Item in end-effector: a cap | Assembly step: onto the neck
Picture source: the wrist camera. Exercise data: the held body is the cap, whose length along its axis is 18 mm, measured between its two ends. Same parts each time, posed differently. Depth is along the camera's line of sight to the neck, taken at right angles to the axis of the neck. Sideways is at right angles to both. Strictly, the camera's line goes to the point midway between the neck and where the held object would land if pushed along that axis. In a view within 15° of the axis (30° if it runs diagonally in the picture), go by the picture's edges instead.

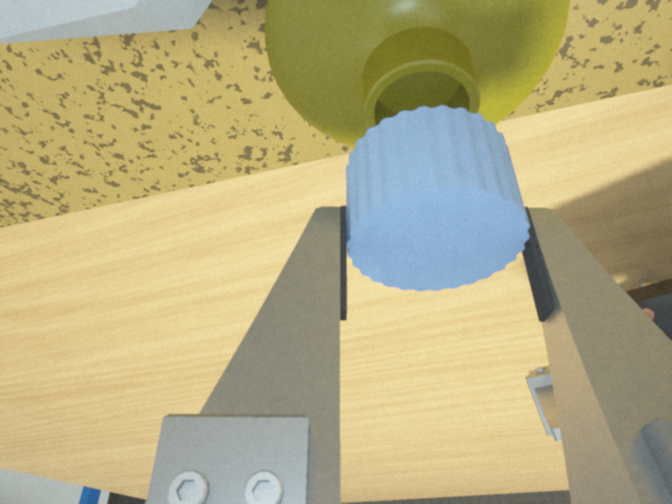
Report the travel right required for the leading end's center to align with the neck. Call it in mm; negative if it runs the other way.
0.7
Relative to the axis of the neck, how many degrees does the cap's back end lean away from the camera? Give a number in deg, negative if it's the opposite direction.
0
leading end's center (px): [425, 170]
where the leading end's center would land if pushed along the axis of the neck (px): [419, 123]
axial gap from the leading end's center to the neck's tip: 13.3 mm

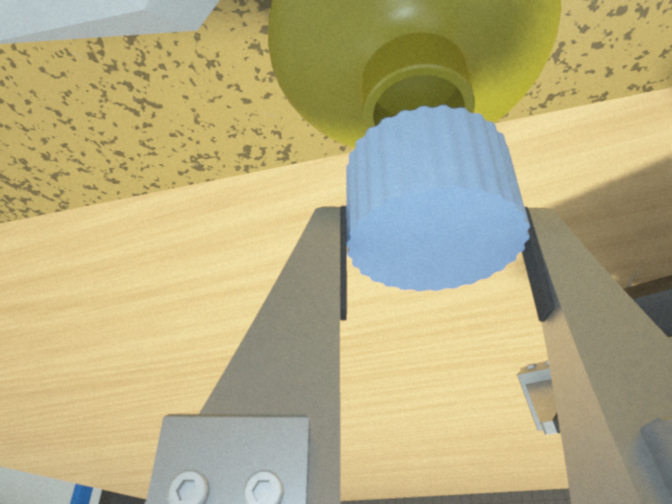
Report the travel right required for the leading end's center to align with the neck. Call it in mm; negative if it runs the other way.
0.0
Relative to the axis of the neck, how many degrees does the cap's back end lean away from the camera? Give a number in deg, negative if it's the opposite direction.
0
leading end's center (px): [425, 170]
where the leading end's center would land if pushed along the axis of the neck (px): [418, 113]
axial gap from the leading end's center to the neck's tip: 16.4 mm

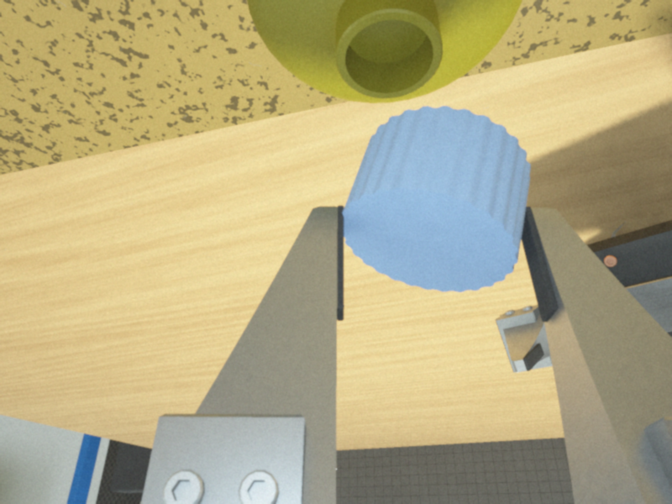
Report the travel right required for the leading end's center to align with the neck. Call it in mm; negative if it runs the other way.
-9.1
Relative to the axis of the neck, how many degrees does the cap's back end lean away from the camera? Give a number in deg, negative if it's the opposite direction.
-4
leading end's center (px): [444, 169]
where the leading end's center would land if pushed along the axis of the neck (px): [430, 63]
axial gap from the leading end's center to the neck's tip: 30.2 mm

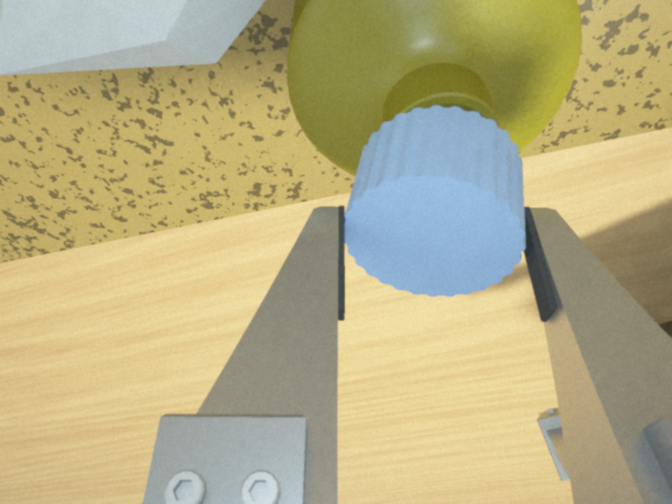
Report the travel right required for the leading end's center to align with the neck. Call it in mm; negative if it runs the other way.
1.9
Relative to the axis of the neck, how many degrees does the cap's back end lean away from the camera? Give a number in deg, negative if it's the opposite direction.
-4
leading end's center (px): [438, 174]
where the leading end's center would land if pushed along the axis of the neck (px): [432, 143]
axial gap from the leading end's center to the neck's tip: 9.8 mm

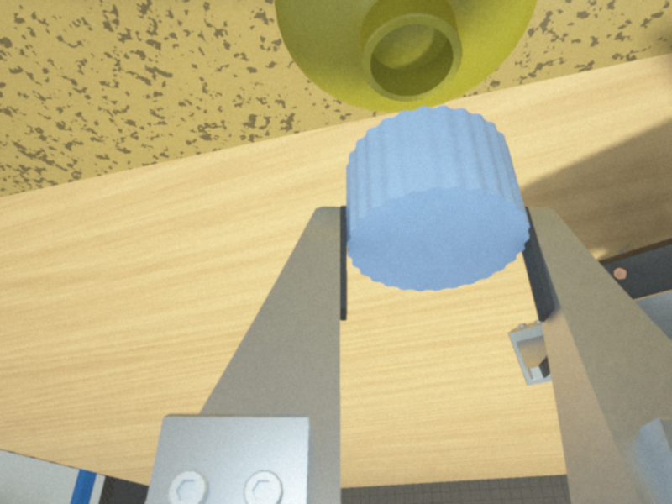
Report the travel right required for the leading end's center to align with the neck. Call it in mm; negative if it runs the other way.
-0.2
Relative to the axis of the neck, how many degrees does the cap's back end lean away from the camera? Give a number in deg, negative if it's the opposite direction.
0
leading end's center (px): [425, 170]
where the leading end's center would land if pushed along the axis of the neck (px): [411, 60]
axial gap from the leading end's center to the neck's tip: 35.1 mm

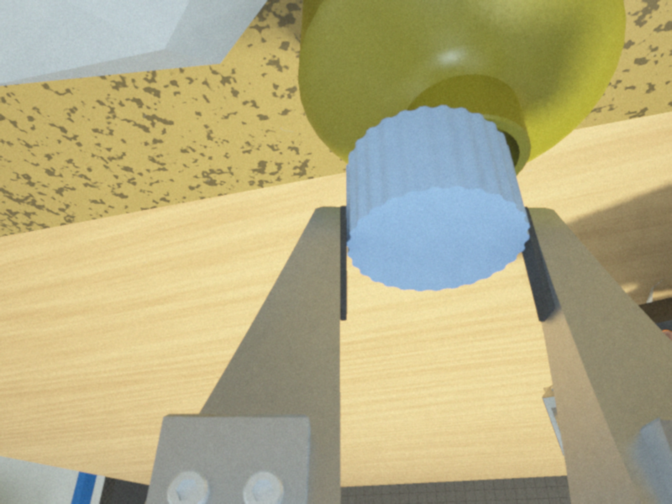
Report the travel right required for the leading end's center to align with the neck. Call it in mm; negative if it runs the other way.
8.0
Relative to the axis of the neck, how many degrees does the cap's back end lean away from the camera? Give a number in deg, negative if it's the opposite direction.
-2
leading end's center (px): [425, 170]
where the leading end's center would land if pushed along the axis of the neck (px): [425, 166]
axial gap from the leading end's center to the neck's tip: 1.0 mm

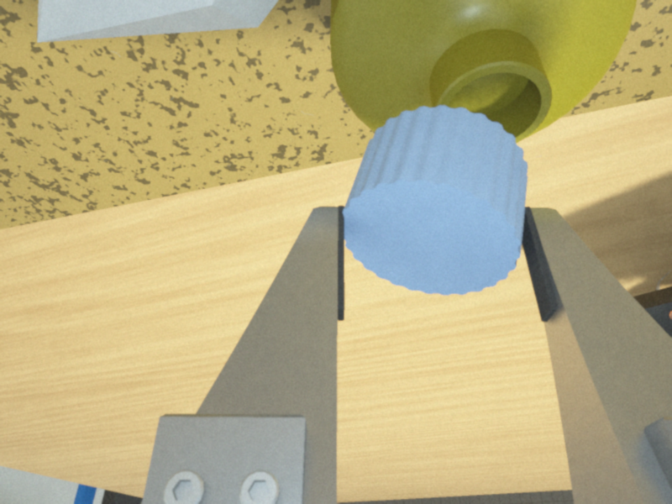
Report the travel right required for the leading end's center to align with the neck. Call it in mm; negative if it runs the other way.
11.7
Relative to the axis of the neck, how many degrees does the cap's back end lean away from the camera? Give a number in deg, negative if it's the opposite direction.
-7
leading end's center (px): [442, 172]
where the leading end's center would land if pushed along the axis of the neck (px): [434, 121]
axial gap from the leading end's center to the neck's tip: 14.7 mm

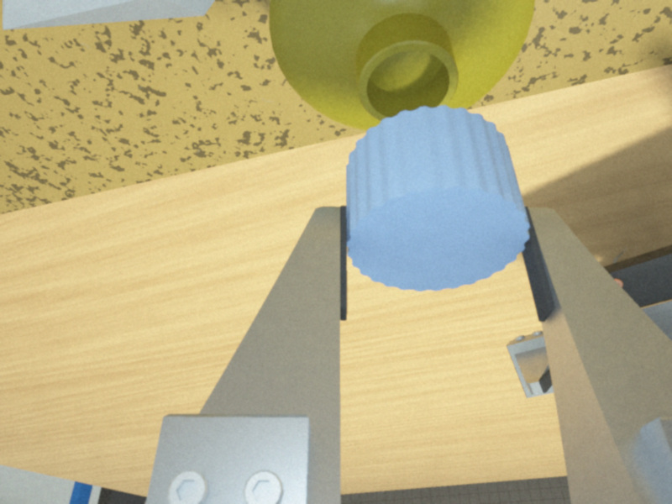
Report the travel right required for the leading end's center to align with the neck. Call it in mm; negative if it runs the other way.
-1.1
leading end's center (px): [425, 170]
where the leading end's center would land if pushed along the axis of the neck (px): [410, 73]
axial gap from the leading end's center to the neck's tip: 30.2 mm
